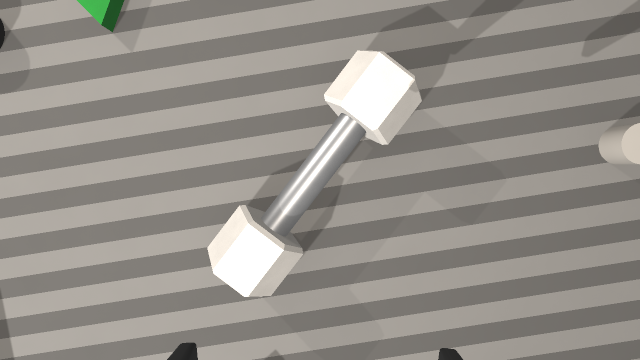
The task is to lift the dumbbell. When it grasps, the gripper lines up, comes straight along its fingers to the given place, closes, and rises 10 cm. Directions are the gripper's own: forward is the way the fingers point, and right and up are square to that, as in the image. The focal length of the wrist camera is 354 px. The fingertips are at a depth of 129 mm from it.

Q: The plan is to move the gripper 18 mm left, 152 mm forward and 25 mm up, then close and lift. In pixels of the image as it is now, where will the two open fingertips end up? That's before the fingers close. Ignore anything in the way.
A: [238, 172] and [355, 174]

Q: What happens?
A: It slips out of the fingers as they lift.
